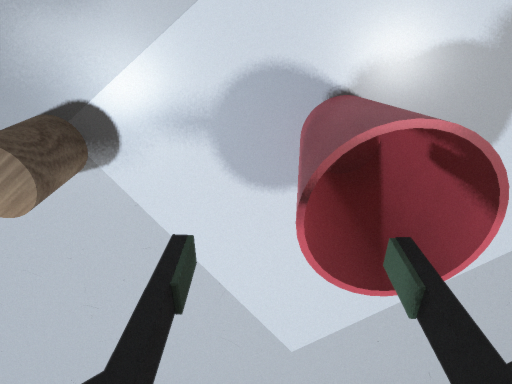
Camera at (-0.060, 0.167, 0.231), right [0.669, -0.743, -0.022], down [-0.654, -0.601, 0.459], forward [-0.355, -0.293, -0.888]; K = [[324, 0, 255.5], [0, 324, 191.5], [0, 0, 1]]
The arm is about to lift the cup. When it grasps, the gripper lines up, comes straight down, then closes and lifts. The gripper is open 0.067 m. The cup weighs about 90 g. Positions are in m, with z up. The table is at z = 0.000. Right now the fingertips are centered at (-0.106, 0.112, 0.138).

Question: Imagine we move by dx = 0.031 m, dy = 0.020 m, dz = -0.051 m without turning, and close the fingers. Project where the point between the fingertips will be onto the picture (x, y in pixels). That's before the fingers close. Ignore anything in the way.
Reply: (299, 112)

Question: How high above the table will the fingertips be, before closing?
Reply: 0.088 m

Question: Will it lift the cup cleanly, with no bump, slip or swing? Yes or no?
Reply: No

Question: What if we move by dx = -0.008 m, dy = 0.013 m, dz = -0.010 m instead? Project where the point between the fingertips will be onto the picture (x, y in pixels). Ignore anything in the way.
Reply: (247, 228)

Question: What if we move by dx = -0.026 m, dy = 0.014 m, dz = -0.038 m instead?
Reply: (223, 216)

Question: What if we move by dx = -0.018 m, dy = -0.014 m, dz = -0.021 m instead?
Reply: (280, 262)

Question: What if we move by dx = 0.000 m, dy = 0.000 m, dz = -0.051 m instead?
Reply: (282, 186)

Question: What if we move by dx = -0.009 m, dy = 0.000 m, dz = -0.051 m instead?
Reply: (269, 198)

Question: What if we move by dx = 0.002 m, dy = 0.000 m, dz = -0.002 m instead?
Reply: (293, 243)

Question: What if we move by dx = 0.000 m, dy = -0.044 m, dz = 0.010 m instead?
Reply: (377, 332)

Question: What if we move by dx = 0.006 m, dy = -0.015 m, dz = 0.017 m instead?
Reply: (342, 297)
